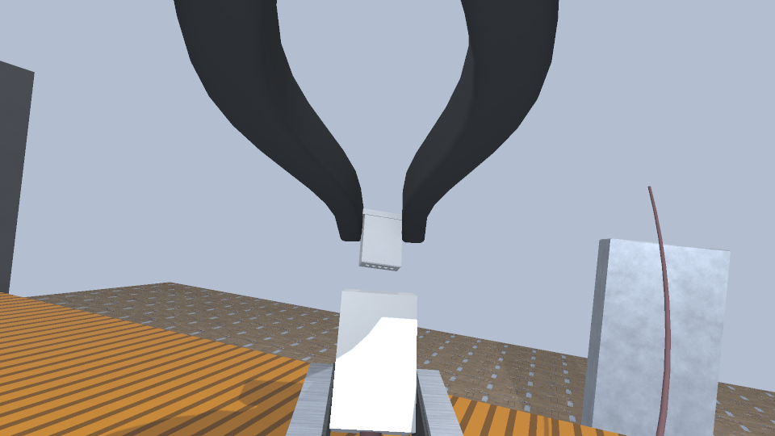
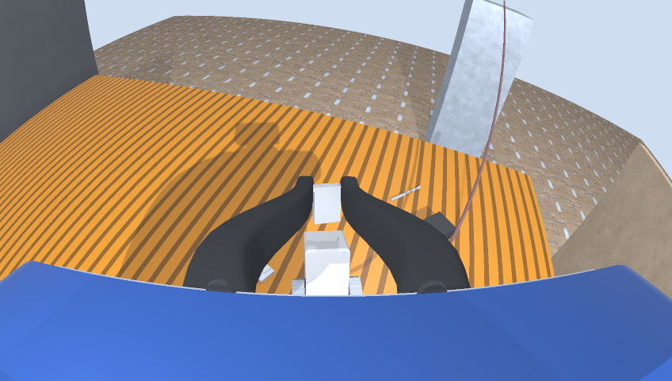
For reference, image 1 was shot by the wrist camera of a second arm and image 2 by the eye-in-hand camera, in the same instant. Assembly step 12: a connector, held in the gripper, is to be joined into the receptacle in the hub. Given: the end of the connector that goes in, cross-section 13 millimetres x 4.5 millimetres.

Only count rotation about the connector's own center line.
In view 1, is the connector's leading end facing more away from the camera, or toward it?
toward
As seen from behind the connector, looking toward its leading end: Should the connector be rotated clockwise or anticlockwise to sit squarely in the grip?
clockwise
